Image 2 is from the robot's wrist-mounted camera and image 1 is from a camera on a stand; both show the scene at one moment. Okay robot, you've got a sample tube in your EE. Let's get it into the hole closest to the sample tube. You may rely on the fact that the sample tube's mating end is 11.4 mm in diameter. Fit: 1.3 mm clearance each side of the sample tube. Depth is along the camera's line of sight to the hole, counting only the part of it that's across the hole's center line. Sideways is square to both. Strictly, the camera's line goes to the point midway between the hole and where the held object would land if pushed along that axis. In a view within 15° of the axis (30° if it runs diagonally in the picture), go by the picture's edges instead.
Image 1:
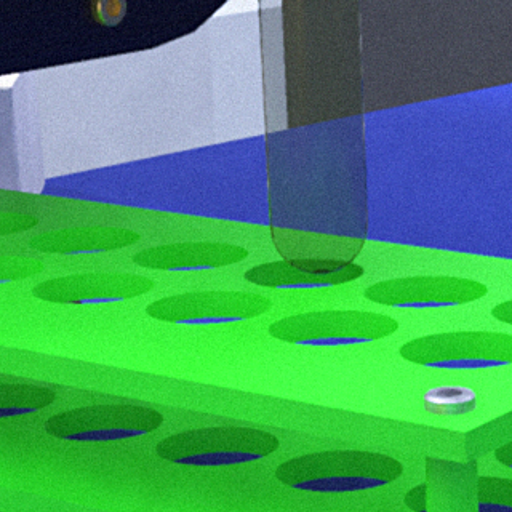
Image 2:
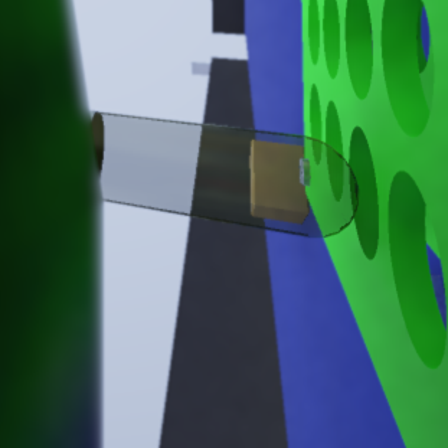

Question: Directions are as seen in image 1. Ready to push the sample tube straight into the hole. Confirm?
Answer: Not yet. Shift the sample tube 2.0 mm to the left. Then guide it straight in.
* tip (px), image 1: (321, 272)
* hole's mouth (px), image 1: (303, 273)
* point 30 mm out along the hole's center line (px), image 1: (291, 10)
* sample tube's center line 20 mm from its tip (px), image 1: (313, 99)
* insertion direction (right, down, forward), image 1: [0.03, 0.93, 0.36]
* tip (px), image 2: (357, 191)
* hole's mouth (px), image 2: (362, 189)
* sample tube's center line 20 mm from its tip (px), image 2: (187, 167)
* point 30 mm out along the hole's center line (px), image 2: (111, 153)
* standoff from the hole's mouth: 0.1 mm
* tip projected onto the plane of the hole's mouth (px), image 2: (358, 192)
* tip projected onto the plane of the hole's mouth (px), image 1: (321, 273)
